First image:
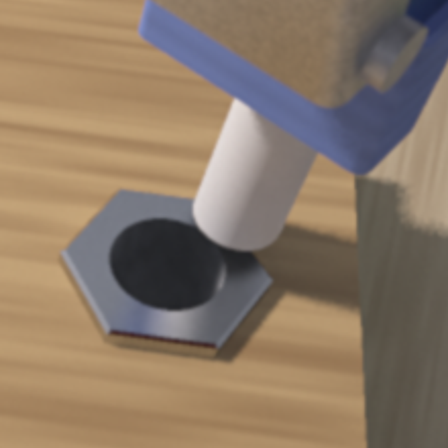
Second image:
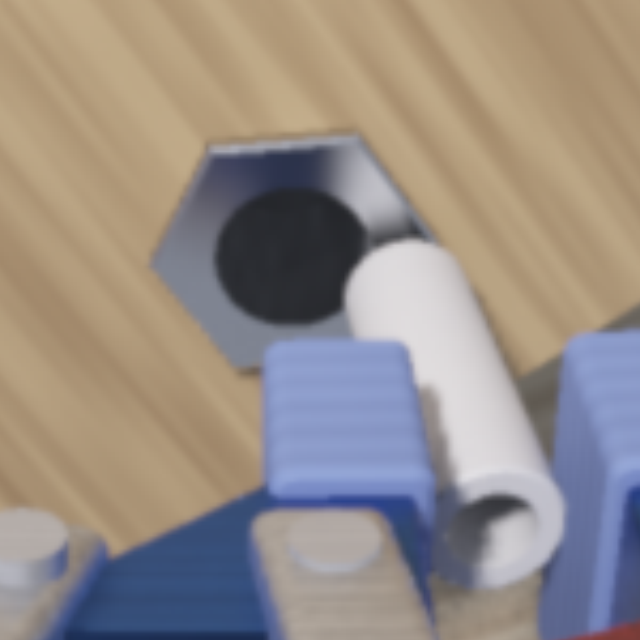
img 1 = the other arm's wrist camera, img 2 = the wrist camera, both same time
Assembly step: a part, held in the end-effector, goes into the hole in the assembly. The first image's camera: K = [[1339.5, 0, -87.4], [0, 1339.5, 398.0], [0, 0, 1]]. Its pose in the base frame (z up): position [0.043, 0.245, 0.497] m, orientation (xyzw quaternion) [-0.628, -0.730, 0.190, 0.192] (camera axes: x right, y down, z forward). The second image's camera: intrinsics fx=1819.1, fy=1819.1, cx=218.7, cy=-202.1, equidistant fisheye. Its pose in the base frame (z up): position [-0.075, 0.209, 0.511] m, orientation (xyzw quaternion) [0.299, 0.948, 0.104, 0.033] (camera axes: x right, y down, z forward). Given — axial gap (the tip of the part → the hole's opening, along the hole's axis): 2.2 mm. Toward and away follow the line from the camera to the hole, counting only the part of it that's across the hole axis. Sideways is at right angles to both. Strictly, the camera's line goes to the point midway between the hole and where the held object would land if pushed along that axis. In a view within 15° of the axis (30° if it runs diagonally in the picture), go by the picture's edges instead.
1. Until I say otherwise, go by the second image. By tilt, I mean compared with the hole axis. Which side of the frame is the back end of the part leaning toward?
Right

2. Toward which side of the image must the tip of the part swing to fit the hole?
Right

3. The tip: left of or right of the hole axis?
right

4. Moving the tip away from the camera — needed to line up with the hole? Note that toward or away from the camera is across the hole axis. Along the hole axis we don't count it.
no
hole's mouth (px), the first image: [167, 263]
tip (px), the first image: [237, 216]
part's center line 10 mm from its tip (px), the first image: [267, 146]
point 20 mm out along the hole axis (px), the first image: [212, 129]
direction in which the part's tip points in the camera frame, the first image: [-0.09, 0.56, 0.82]
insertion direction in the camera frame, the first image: [-0.04, 0.52, 0.85]
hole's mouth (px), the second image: [293, 258]
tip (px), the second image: [406, 296]
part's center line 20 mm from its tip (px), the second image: [458, 438]
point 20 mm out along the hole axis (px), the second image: [305, 395]
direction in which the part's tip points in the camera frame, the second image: [-0.08, -0.22, 0.97]
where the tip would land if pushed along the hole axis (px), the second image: [404, 282]
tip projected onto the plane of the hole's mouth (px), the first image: [232, 229]
